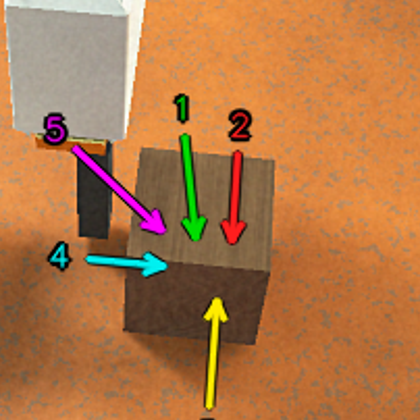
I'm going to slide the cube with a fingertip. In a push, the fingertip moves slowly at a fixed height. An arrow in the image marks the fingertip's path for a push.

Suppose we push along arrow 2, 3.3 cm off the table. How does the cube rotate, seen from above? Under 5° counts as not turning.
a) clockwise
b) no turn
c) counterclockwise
a
